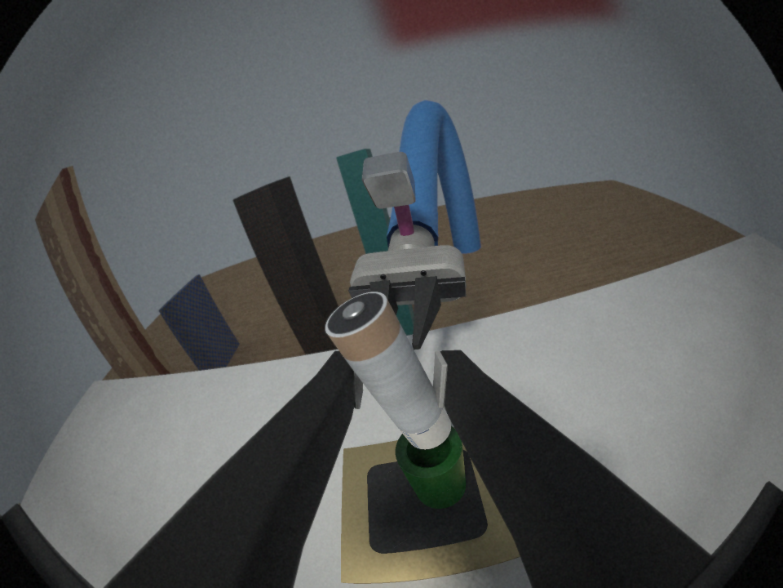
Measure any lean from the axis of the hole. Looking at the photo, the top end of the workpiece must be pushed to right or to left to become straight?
right
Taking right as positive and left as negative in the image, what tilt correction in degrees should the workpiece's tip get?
-9.5°
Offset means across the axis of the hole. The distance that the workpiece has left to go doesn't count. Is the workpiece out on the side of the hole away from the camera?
Yes
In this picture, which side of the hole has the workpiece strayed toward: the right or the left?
It has strayed toward the right.
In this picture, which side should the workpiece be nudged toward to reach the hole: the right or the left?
It should be nudged toward the left.
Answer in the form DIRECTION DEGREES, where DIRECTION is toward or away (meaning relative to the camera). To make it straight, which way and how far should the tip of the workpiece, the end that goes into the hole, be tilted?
away 2.1
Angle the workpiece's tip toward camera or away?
away
